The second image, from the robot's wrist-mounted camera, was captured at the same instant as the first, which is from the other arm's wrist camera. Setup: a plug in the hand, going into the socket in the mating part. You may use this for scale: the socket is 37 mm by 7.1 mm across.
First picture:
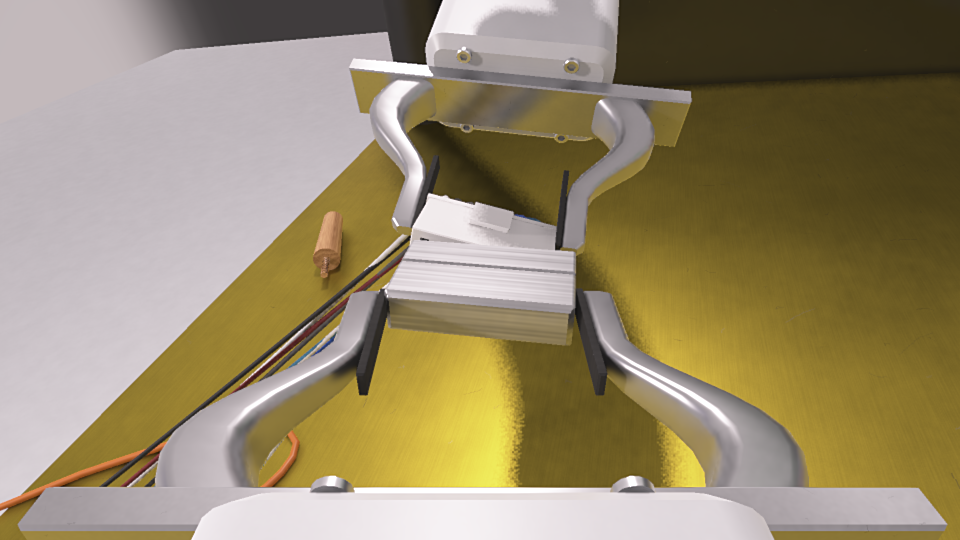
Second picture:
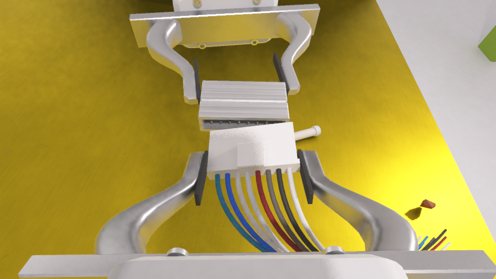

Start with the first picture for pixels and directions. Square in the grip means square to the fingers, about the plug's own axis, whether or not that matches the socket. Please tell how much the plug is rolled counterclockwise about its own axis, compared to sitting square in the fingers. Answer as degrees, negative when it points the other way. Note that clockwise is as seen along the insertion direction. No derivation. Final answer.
8
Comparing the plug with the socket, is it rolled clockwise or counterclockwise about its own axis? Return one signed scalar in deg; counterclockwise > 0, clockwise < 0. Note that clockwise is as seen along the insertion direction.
12
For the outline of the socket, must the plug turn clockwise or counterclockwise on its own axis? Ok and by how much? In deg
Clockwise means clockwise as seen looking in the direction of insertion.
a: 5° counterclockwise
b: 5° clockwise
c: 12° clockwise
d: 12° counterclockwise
c
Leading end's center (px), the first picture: (479, 257)
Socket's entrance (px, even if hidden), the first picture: (492, 264)
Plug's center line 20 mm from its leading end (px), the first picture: (490, 222)
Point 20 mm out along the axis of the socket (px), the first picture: (501, 228)
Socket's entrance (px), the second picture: (243, 125)
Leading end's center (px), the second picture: (251, 130)
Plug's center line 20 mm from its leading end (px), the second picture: (252, 169)
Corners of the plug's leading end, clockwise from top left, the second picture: (210, 130), (292, 121), (293, 130), (214, 138)
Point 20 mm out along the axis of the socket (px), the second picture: (243, 163)
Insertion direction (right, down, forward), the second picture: [-0.01, -0.82, 0.57]
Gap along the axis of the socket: 3.0 mm
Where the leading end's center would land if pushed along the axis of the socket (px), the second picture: (251, 125)
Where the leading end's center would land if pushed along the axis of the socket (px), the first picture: (478, 262)
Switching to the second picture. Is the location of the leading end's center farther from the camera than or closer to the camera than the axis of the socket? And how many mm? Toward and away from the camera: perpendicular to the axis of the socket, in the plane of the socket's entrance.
Farther, 0.1 mm
